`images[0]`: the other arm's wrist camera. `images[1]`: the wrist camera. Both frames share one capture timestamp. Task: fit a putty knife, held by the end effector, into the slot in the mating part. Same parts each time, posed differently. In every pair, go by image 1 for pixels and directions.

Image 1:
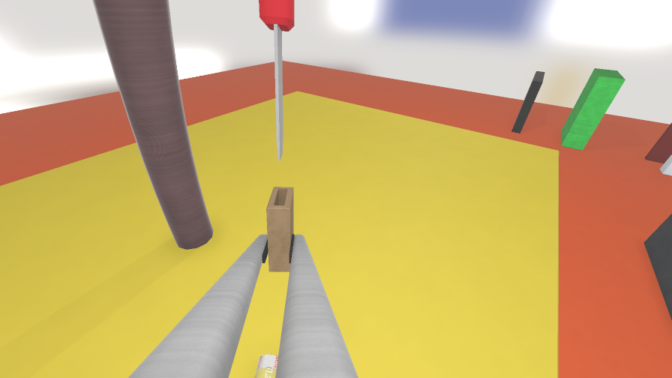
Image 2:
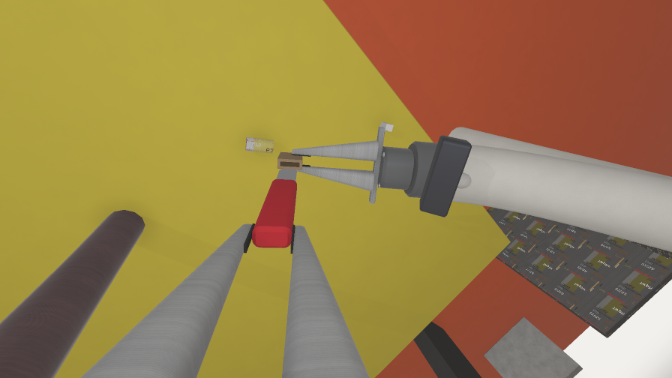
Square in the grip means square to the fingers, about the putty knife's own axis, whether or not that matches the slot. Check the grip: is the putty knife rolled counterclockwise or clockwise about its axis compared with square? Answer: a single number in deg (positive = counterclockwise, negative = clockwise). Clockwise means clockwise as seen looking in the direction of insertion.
0
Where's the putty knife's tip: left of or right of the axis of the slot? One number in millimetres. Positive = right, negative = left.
0.0
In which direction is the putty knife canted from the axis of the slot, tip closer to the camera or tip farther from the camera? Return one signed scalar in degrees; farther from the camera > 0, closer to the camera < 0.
0
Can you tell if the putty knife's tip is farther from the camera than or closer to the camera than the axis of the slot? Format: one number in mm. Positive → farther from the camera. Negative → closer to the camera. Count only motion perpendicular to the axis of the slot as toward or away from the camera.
0.0
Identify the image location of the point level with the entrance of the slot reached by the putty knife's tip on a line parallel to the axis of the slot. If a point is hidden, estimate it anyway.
[281, 196]
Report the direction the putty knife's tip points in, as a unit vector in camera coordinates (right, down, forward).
[-0.06, 0.92, 0.38]

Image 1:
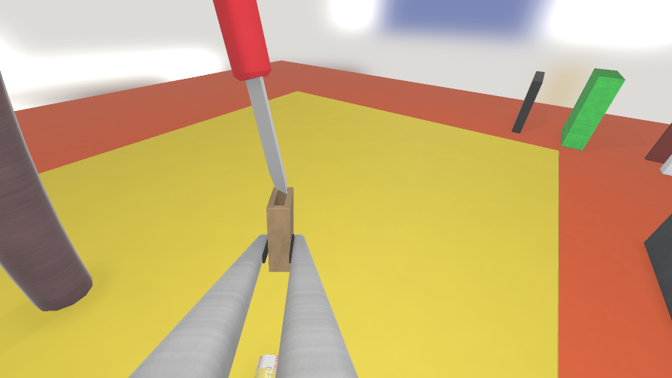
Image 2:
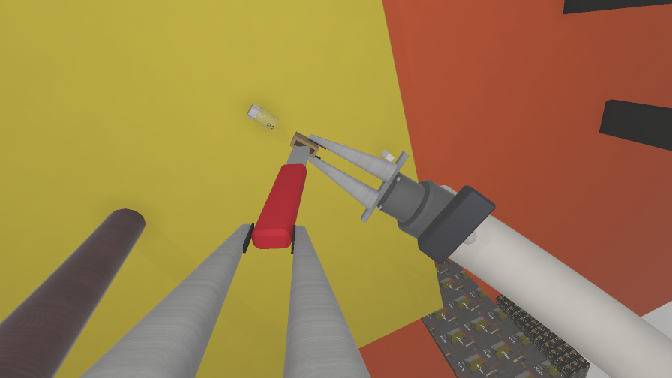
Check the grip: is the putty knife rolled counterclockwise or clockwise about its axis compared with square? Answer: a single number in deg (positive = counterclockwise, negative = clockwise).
9
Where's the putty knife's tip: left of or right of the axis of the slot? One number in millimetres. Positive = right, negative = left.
0.0
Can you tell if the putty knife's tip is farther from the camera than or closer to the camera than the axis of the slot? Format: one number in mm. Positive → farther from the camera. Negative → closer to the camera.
2.5
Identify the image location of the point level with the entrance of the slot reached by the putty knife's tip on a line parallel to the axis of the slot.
[281, 194]
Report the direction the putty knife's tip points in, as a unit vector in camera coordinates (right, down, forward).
[0.14, 0.91, 0.39]

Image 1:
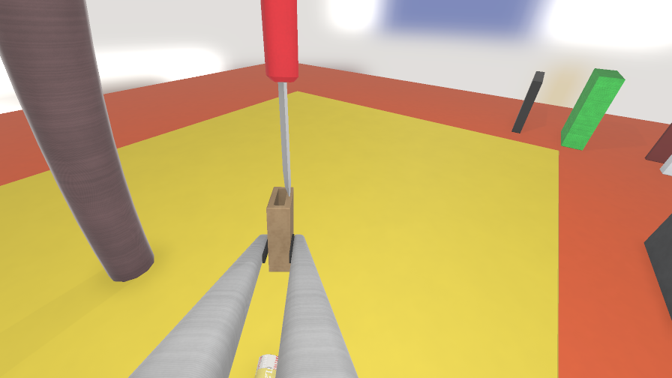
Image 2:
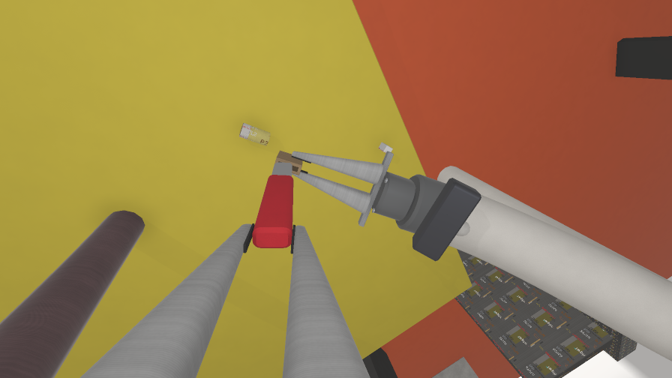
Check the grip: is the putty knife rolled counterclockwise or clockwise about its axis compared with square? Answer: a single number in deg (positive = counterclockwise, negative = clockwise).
0
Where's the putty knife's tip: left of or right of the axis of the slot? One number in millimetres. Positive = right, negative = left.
3.0
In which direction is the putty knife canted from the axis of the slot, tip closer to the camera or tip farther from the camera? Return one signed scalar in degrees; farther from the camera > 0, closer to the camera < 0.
3
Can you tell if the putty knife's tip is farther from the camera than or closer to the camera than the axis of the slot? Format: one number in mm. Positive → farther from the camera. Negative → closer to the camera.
4.6
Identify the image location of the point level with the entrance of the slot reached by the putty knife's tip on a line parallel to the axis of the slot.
[287, 192]
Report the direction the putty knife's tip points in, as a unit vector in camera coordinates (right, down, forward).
[-0.03, 0.90, 0.43]

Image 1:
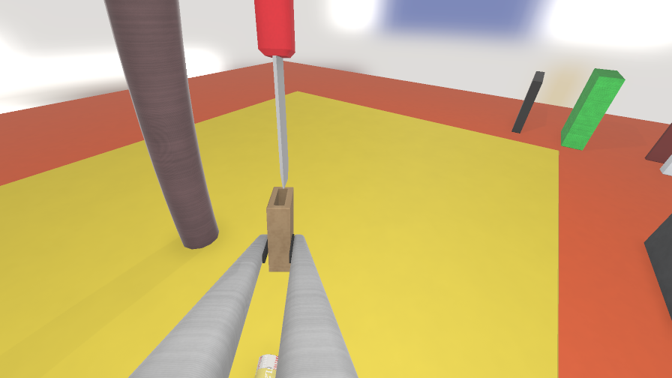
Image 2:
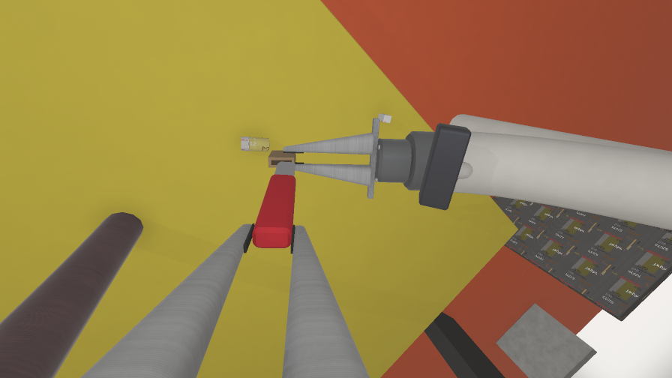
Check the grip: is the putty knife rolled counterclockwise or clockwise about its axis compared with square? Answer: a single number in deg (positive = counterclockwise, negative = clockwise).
0
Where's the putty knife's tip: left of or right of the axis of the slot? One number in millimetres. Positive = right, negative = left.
2.1
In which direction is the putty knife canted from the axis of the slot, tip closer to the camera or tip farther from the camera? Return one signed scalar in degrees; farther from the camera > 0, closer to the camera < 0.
0
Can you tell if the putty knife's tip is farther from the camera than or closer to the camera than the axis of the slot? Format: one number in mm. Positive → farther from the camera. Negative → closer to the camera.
-6.3
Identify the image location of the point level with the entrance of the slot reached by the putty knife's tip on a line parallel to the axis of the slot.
[285, 201]
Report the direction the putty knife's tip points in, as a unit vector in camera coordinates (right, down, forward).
[-0.02, 0.92, 0.39]

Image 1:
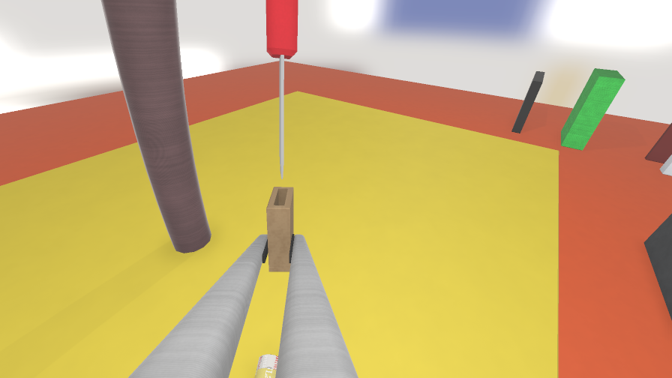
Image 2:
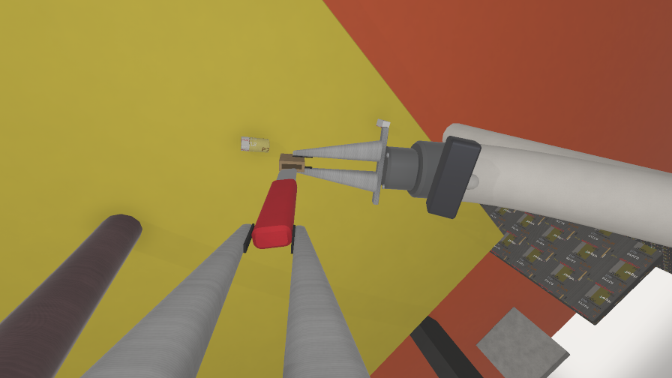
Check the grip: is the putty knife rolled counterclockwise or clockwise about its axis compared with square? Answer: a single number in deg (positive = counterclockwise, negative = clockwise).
9
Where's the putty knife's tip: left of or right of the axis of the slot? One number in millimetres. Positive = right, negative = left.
0.3
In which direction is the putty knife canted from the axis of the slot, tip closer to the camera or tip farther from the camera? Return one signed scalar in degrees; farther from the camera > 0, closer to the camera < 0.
-2
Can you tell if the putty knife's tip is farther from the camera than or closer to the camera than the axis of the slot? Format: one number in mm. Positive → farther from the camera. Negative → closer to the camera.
2.9
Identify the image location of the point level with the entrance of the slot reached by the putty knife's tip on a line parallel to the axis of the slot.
[281, 194]
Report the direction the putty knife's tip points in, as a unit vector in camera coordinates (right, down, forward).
[-0.07, 0.94, 0.34]
